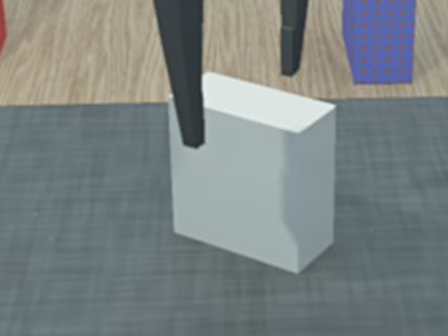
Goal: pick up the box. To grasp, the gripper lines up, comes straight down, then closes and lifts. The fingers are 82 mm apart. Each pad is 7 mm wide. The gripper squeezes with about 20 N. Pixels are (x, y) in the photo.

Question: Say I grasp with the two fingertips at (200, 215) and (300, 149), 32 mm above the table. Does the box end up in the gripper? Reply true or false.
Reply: true
